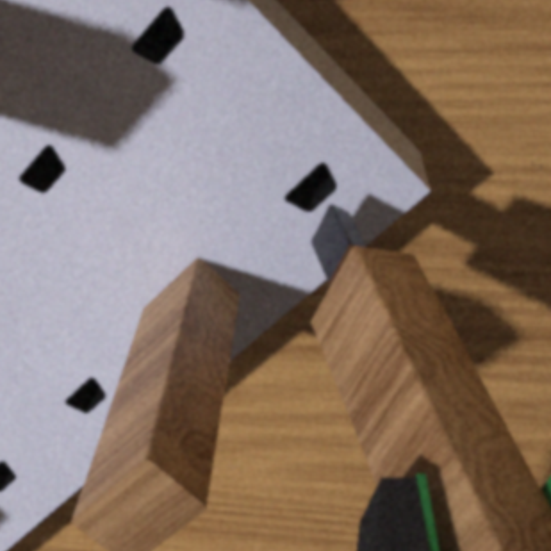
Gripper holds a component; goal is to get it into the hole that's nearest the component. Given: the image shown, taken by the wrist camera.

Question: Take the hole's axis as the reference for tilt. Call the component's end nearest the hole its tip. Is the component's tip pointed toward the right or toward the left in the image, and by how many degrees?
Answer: Toward the left, 16°
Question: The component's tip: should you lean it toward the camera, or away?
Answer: away
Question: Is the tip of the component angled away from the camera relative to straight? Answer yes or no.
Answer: no
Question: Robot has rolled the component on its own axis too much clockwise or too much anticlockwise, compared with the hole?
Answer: anticlockwise
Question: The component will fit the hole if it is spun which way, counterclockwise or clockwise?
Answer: clockwise
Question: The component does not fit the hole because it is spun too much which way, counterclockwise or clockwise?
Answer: counterclockwise
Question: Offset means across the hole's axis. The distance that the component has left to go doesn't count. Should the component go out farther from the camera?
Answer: No
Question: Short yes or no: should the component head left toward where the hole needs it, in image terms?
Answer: Yes
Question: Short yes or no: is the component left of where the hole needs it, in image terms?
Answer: No
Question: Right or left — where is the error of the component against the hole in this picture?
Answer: Right
